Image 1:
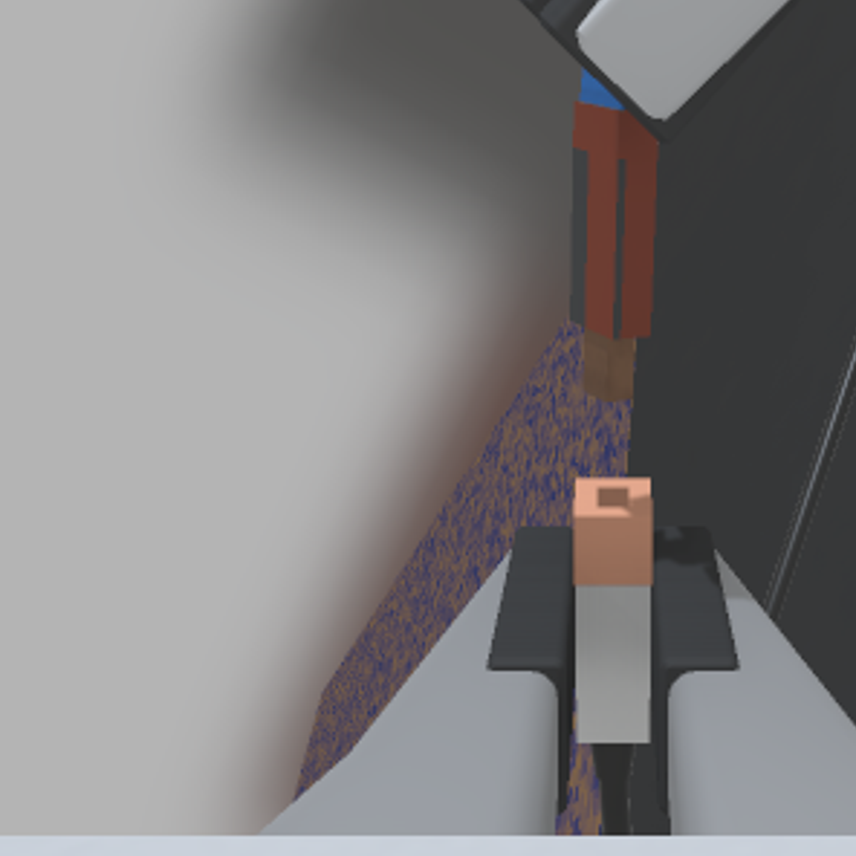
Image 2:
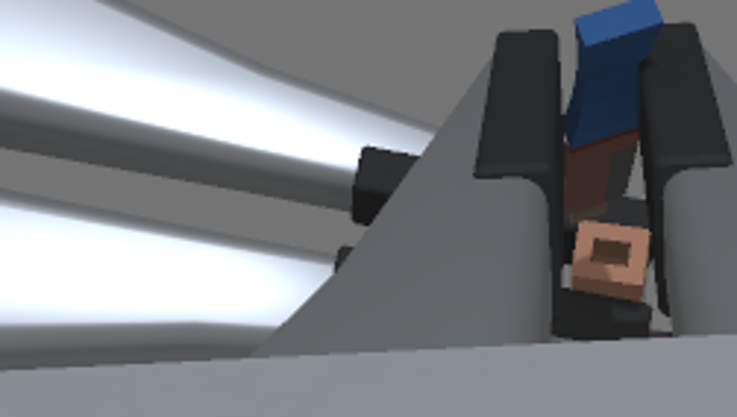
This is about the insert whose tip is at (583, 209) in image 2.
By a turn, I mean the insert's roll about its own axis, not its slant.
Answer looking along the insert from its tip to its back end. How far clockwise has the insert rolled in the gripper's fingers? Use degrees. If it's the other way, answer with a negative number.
19
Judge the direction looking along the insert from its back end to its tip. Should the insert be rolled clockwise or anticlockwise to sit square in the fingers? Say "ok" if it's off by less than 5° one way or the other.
clockwise
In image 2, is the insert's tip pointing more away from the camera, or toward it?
away
